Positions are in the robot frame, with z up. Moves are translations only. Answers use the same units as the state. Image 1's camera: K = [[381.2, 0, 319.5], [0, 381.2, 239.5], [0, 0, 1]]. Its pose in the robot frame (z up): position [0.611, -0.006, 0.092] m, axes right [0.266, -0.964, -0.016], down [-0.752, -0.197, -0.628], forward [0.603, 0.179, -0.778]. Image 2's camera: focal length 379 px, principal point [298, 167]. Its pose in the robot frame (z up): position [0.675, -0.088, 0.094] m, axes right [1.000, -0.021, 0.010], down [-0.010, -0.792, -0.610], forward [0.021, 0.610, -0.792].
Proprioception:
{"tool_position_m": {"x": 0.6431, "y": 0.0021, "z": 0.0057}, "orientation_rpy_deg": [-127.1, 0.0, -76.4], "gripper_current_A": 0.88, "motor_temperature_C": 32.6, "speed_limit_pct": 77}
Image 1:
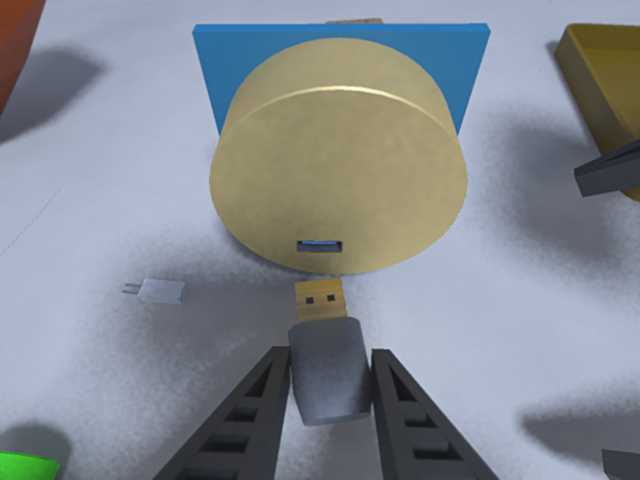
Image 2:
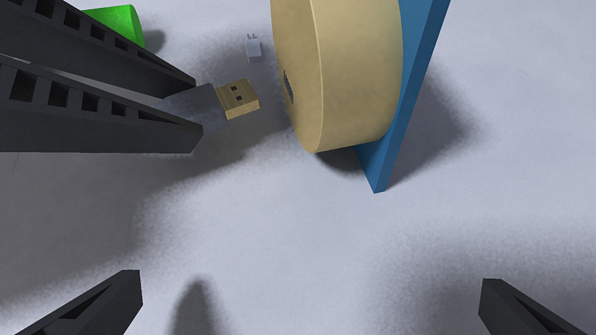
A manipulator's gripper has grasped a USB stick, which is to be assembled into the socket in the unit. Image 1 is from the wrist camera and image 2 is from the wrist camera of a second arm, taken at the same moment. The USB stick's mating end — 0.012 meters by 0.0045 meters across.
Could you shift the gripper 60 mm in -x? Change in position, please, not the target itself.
{"x": -0.0600, "y": 0.0000, "z": 0.0000}
